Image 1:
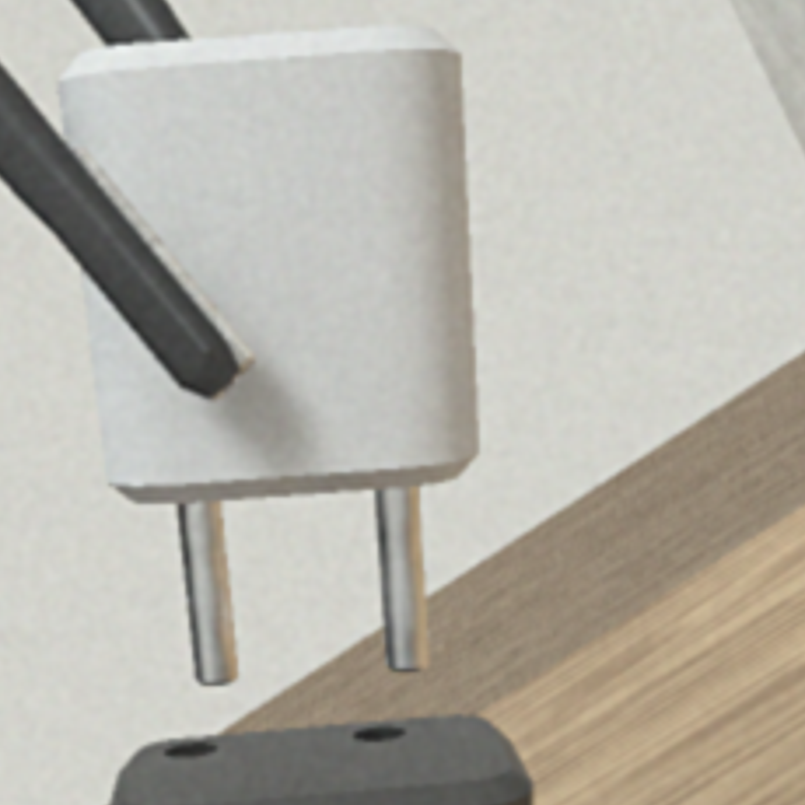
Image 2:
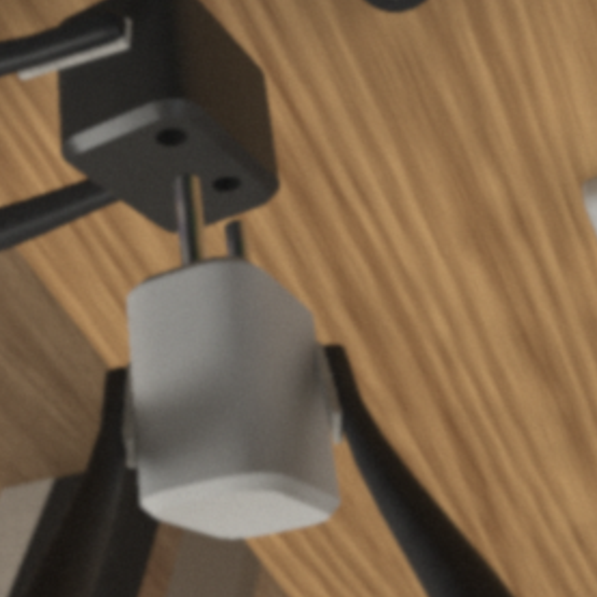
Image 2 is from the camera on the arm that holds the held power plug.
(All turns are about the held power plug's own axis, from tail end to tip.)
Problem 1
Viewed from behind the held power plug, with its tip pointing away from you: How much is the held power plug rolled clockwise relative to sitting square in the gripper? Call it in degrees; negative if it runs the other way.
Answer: -24
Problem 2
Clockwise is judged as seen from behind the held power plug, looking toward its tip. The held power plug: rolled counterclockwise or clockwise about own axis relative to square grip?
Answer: Counterclockwise
